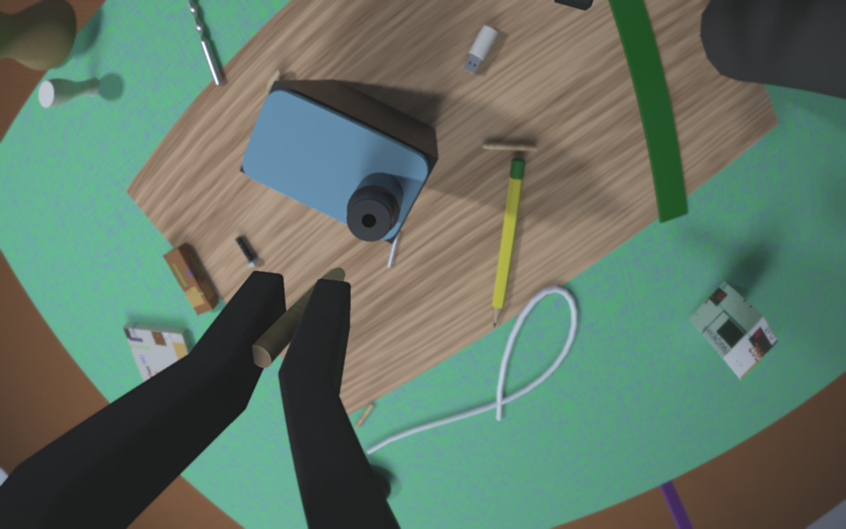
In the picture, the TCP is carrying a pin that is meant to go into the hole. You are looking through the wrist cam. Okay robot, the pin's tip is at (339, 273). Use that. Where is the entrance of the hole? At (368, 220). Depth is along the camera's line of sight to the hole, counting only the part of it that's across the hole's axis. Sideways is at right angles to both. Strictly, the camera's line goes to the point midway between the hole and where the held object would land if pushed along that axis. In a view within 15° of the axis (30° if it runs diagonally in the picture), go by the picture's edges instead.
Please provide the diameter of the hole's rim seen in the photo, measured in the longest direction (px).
15

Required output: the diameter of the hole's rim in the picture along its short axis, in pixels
14

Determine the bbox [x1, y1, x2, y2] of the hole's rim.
[361, 213, 376, 227]

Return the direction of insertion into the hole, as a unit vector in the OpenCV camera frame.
[0.02, -0.42, 0.91]

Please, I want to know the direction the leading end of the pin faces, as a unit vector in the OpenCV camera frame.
[0.21, -0.37, 0.90]

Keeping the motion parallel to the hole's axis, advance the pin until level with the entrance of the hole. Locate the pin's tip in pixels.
(364, 218)

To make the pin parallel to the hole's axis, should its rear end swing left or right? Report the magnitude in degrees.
11 degrees right

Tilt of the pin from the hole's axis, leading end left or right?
Right

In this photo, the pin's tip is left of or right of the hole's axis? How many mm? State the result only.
1.8 mm left

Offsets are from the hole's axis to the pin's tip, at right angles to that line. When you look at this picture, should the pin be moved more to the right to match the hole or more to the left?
right
